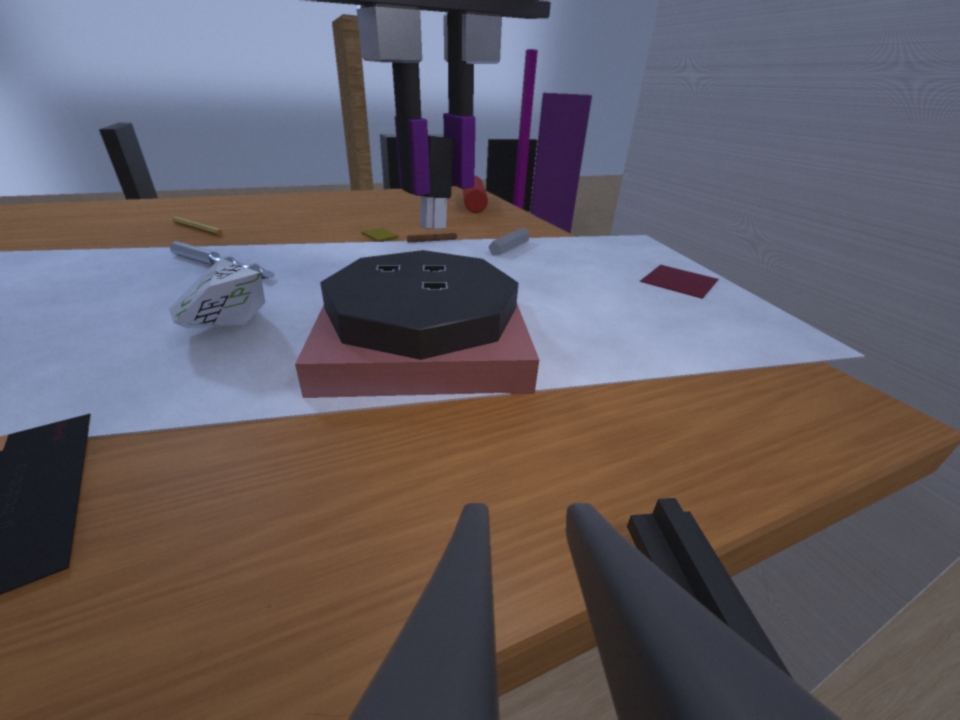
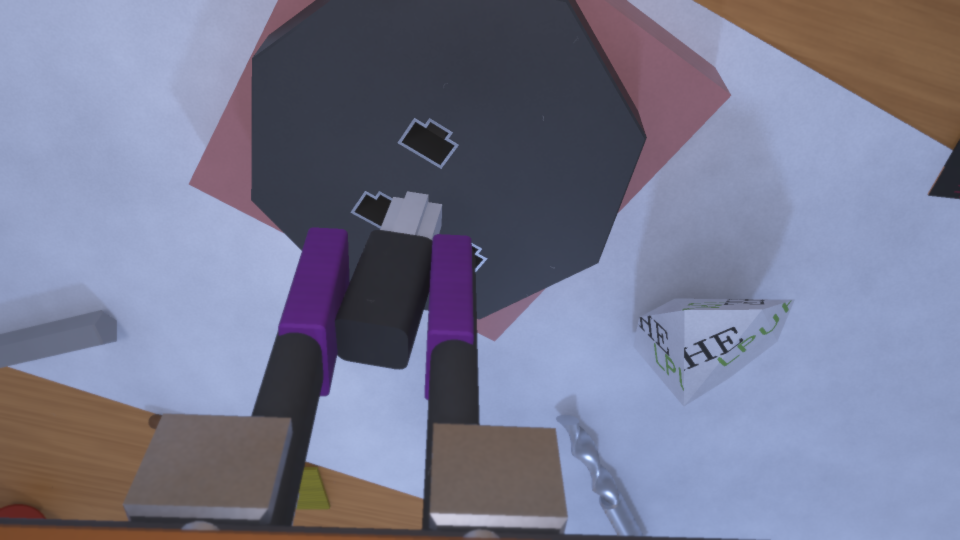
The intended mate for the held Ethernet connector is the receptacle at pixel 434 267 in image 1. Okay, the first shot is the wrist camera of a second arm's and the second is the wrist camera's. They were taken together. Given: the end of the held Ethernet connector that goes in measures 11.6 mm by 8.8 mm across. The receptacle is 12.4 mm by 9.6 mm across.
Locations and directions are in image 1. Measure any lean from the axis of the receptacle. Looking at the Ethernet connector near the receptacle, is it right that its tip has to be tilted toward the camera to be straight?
No
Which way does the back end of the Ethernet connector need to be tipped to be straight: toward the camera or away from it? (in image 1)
The back end needs to be tipped toward the camera.
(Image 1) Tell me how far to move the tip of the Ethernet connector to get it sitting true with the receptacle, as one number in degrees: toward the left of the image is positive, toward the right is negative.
-3°
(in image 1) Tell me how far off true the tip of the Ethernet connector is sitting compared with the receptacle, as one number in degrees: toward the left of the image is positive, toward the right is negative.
3°
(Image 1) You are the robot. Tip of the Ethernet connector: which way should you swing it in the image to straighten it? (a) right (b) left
a
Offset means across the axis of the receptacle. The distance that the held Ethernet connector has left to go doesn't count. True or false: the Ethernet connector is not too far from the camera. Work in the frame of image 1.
True
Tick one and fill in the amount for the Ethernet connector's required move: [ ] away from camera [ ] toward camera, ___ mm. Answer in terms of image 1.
Away from camera, 27.1 mm
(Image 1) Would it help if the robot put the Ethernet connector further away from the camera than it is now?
Yes
